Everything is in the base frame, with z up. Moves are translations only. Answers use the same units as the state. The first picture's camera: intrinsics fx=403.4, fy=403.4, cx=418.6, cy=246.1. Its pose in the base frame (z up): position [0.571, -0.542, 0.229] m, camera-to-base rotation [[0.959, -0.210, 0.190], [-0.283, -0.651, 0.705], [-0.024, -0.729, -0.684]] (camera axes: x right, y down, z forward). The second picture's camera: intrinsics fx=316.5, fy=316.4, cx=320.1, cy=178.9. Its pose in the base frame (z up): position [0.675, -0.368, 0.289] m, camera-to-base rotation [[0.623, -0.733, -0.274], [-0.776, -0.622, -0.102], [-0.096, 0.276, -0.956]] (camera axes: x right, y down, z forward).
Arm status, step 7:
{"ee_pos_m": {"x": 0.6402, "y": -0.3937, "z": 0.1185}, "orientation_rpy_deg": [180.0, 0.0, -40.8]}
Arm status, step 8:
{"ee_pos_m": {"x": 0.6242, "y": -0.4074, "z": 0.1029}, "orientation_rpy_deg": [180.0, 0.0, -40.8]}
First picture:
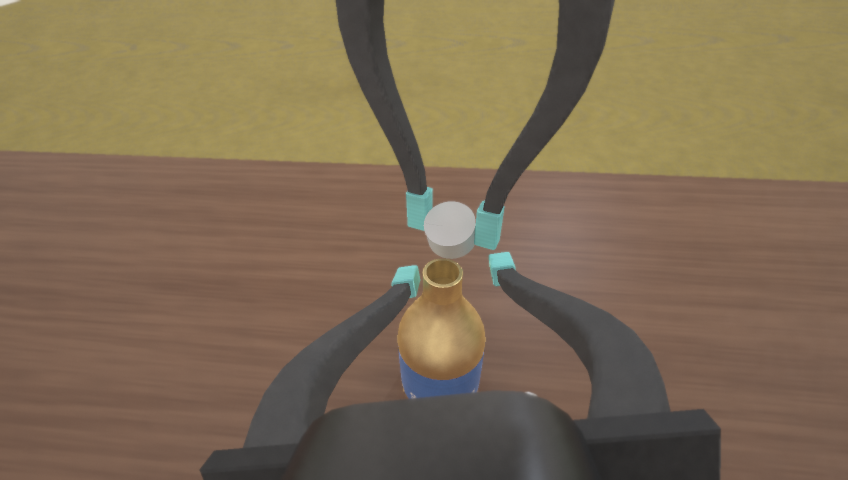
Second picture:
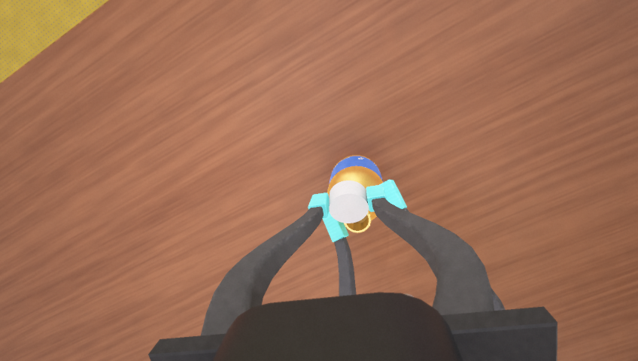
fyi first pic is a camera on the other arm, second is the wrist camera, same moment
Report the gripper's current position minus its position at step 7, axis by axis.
{"x": -0.0160, "y": -0.0137, "z": -0.0156}
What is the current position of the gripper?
{"x": 0.6242, "y": -0.4074, "z": 0.1029}
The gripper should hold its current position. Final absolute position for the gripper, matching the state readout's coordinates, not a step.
{"x": 0.6242, "y": -0.4074, "z": 0.1029}
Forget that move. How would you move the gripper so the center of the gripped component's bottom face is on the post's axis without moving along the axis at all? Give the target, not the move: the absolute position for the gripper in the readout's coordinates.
{"x": 0.6137, "y": -0.4240, "z": 0.1029}
